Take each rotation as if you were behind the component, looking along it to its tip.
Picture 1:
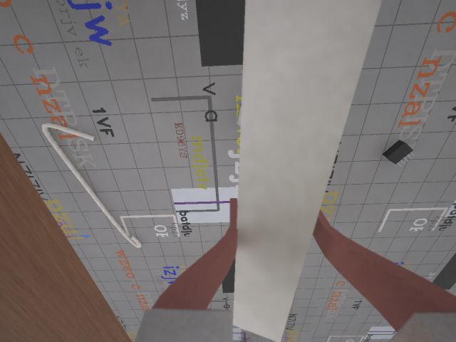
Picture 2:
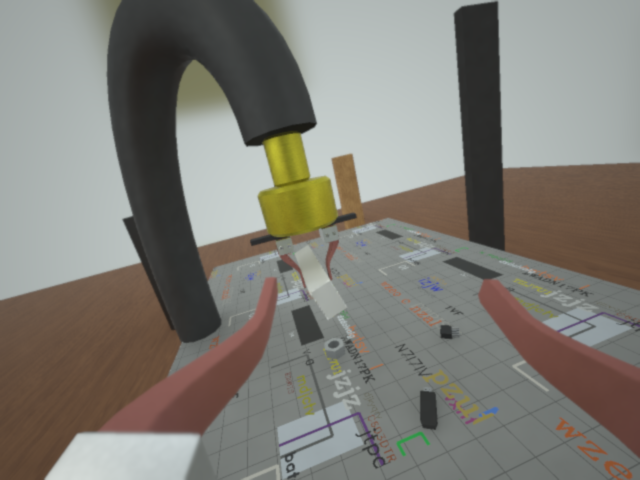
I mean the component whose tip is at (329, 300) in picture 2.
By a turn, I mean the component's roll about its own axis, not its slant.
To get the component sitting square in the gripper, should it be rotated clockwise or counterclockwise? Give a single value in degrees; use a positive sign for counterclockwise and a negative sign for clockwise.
18
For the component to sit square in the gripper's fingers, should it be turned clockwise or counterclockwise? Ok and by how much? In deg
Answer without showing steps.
Counterclockwise, 18°
